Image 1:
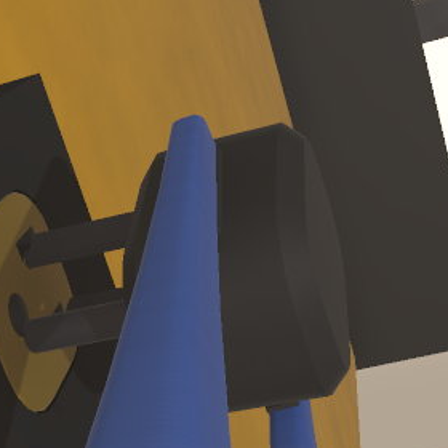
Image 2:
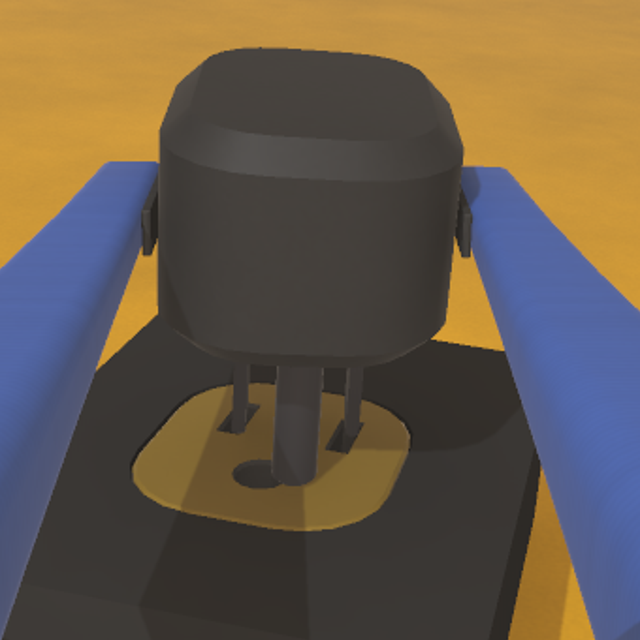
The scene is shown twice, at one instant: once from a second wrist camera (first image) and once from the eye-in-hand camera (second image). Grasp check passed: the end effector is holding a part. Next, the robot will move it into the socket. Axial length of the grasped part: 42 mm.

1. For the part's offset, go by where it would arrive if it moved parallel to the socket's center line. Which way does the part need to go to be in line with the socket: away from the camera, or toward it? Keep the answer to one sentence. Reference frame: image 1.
It needs to go toward the camera.
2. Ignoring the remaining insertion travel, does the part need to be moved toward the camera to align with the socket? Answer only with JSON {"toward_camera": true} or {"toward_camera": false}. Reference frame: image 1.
{"toward_camera": true}
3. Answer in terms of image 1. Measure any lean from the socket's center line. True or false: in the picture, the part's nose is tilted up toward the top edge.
True
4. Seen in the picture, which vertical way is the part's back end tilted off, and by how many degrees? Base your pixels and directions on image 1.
Down, 1.6°
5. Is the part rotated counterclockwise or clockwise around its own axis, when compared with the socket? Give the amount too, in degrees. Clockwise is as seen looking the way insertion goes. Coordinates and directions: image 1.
16.3° counterclockwise
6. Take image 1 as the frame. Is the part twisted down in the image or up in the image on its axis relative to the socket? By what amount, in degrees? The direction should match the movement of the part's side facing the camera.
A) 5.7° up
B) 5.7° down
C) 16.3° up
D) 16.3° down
D
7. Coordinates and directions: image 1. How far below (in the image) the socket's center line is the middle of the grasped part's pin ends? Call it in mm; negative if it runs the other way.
+2
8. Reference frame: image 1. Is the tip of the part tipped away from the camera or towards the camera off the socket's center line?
away
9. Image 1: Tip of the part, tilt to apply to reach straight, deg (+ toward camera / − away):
2.8°
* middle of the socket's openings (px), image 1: [31, 296]
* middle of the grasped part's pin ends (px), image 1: [40, 307]
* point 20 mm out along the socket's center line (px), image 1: [165, 264]
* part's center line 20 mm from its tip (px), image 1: [172, 280]
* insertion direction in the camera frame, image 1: [-0.95, 0.24, 0.19]
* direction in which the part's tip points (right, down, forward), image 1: [-0.95, 0.21, 0.24]
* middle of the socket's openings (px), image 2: [277, 447]
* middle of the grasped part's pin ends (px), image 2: [294, 446]
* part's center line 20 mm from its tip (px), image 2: [304, 284]
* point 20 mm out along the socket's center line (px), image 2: [287, 282]
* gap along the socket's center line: 1 mm
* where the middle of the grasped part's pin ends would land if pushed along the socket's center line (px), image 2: [294, 450]
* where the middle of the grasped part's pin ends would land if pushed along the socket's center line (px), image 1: [36, 308]
